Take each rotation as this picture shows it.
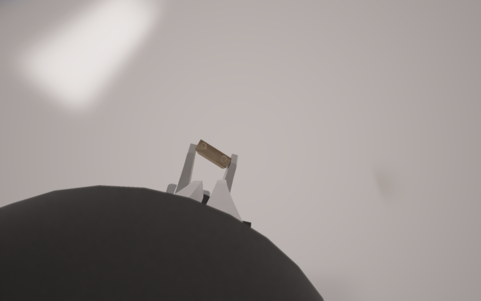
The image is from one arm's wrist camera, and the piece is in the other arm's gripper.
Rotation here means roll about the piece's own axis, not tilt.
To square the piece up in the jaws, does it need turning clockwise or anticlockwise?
Anticlockwise
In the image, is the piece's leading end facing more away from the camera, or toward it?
Toward
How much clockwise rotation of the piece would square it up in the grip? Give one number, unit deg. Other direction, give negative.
-18
